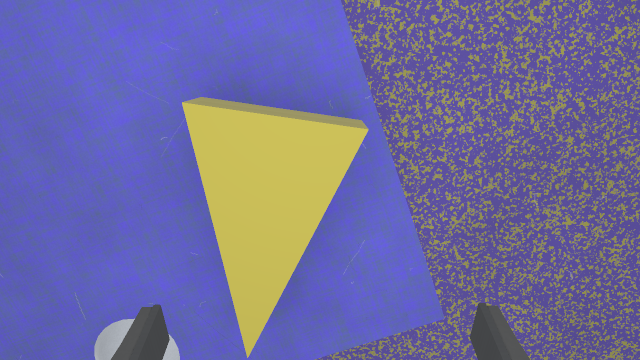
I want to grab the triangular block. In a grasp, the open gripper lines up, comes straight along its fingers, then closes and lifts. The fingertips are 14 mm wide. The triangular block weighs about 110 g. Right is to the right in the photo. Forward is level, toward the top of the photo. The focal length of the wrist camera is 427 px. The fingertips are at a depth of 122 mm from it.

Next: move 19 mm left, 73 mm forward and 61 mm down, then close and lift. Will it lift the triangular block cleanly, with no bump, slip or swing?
No
